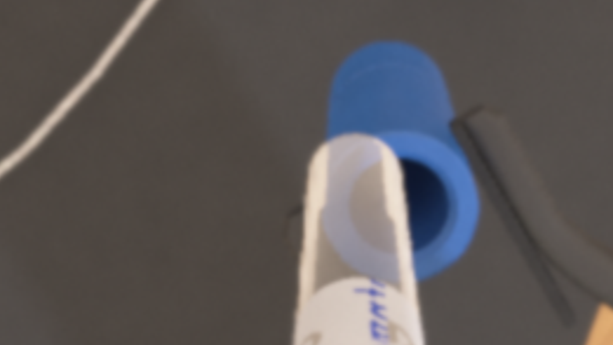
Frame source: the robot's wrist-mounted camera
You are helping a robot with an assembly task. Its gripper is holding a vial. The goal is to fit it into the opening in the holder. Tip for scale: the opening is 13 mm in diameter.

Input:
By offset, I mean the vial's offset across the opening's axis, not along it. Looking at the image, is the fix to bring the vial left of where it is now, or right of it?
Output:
The fix is to bring it right.

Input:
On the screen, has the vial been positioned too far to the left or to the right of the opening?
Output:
It has been positioned too far to the left.

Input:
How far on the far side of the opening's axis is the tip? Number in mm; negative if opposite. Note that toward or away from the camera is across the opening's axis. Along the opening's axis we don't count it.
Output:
-5.6

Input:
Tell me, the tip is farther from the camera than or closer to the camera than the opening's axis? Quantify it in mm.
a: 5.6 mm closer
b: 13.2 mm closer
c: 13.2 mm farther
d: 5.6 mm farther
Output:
a

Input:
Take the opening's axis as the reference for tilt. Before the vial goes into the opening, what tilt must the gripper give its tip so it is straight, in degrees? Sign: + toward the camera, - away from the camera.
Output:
-3°

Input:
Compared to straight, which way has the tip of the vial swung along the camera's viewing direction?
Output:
Toward the camera

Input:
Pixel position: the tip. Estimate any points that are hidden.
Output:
[354, 176]

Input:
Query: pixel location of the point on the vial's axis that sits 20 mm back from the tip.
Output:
[356, 235]

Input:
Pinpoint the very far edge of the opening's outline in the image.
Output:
[401, 257]

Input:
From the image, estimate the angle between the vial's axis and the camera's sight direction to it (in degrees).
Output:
19

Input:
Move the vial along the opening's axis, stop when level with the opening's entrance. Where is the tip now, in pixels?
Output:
[354, 167]

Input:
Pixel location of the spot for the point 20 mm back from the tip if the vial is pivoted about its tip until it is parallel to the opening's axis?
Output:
[354, 227]
